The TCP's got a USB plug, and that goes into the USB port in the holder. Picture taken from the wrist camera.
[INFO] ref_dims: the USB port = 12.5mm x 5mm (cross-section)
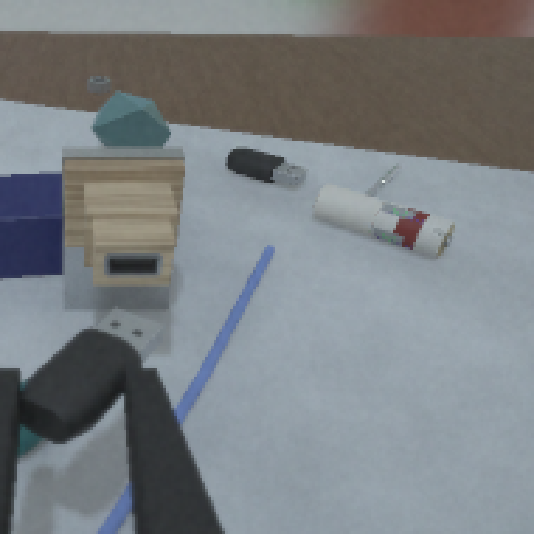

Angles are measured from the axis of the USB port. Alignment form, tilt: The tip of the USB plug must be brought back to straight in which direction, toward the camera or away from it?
The tip must be brought back 7° toward the camera.

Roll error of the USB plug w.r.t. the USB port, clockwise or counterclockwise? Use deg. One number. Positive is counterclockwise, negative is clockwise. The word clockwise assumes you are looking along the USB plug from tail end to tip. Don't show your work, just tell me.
0

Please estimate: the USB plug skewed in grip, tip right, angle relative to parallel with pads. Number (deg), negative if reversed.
34

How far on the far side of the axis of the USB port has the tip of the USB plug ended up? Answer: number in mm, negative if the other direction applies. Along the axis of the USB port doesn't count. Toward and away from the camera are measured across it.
-3.7

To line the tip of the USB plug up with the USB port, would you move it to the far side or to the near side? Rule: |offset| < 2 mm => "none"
far side

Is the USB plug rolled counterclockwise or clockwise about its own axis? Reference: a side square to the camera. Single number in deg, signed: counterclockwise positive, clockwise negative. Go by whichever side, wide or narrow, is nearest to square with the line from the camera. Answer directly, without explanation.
32

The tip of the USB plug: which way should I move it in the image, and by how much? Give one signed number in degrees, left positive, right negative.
33°
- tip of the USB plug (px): (139, 324)
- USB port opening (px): (133, 265)
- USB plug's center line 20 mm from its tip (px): (88, 374)
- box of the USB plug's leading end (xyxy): [114, 306, 165, 341]
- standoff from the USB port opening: 30.0 mm
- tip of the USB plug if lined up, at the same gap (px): (143, 337)
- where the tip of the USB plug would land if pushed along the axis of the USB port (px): (129, 252)
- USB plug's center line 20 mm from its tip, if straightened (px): (147, 386)
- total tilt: 34°
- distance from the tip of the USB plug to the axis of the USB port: 3.7 mm
